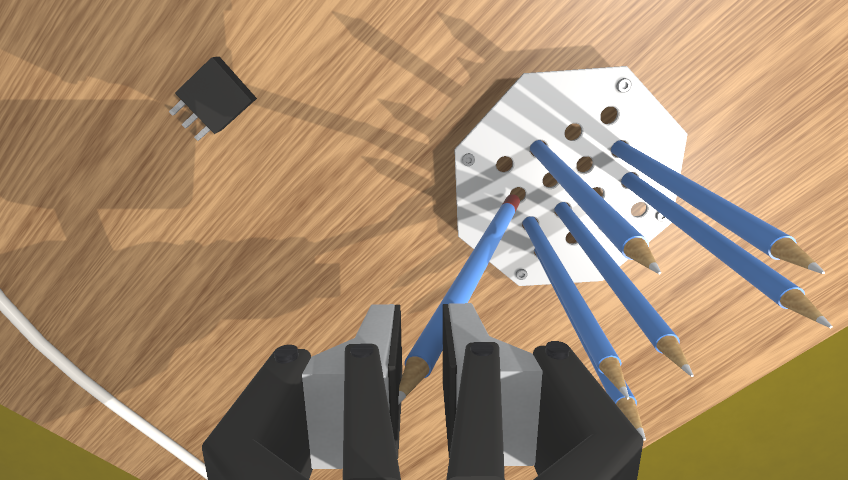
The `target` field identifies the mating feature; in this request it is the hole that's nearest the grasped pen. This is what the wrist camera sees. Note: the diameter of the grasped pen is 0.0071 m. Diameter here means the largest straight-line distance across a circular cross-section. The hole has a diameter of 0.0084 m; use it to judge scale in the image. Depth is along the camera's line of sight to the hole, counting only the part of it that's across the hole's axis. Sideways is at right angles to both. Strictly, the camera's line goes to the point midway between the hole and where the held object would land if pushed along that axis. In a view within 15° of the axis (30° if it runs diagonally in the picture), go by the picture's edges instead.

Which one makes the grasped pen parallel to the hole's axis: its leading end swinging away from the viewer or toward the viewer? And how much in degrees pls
12° toward
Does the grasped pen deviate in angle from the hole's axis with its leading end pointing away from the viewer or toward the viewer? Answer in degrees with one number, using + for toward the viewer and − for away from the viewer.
-12
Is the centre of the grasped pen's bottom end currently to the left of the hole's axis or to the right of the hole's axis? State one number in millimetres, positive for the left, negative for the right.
3.4
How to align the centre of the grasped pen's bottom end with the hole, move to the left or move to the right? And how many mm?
3.4 mm right
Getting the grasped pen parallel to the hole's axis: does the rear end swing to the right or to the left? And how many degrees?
17° right
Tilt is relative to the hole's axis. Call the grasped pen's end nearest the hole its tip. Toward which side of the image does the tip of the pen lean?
Right
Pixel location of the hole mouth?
(518, 195)
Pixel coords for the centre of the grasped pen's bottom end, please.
(512, 200)
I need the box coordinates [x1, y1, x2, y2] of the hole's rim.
[509, 187, 526, 203]
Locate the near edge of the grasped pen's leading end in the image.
(510, 196)
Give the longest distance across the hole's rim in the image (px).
17
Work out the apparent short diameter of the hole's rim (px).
15
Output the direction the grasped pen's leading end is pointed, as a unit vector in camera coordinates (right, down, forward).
[0.35, -0.39, 0.85]
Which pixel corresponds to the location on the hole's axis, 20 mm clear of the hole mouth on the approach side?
(526, 209)
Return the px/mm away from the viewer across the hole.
1.8
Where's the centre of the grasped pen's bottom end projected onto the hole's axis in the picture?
(520, 200)
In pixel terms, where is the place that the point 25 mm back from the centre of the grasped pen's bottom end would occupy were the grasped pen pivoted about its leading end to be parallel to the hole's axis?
(523, 220)
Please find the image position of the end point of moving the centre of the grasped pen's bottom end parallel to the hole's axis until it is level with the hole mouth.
(510, 195)
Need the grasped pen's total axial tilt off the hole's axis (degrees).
21
